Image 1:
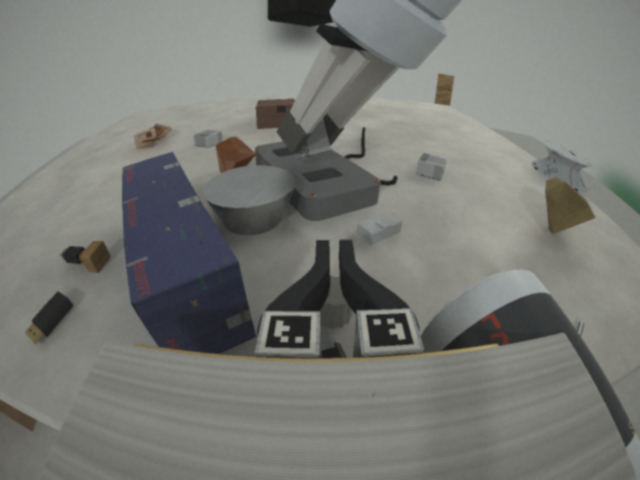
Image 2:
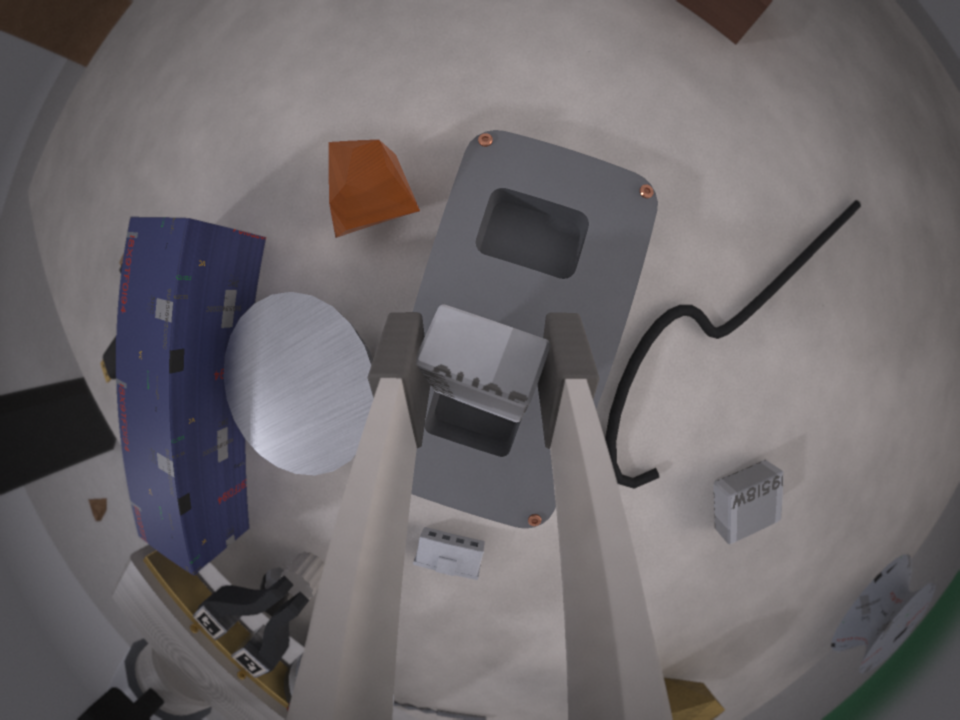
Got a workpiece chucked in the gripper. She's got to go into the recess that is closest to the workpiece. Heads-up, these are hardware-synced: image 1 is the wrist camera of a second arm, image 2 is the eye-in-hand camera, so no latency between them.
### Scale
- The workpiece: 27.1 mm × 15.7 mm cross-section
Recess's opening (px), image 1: (322, 174)
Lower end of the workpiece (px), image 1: (313, 155)
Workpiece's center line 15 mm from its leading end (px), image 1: (309, 138)
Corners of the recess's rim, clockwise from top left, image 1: (300, 173), (332, 167), (344, 175), (310, 182)
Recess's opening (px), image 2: (472, 420)
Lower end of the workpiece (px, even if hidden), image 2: (485, 383)
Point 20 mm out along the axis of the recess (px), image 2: (465, 440)
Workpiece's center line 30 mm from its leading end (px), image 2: (482, 351)
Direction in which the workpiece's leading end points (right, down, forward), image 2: [0.03, 0.31, 0.95]
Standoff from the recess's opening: 11.2 mm
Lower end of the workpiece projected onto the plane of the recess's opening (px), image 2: (487, 376)
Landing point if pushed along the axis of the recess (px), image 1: (313, 167)
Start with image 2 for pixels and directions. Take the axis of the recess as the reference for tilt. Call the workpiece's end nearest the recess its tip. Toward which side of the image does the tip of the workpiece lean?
Left
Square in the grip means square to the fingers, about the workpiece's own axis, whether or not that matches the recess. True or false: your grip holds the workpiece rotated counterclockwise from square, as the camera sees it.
False
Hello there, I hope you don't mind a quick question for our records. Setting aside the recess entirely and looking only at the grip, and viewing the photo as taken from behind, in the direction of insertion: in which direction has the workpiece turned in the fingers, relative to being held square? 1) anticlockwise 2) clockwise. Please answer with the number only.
2
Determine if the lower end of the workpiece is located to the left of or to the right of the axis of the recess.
Right
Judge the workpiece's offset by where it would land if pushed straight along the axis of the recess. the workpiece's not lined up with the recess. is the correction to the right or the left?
to the left
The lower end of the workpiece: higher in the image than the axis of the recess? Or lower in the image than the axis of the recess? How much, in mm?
Higher, 14.9 mm
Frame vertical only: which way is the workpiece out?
Toward the top
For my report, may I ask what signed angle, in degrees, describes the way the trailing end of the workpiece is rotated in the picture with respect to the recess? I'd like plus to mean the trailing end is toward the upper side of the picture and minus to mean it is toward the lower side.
+24°
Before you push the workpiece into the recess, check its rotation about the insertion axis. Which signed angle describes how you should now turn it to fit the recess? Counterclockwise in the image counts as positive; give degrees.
+2°
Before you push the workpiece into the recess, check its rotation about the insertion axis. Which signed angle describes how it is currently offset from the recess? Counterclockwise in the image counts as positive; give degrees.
-2°
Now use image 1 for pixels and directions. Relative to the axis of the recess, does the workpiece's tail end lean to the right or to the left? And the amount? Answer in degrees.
Left, 15°
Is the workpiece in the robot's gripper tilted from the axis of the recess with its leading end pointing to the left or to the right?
Right
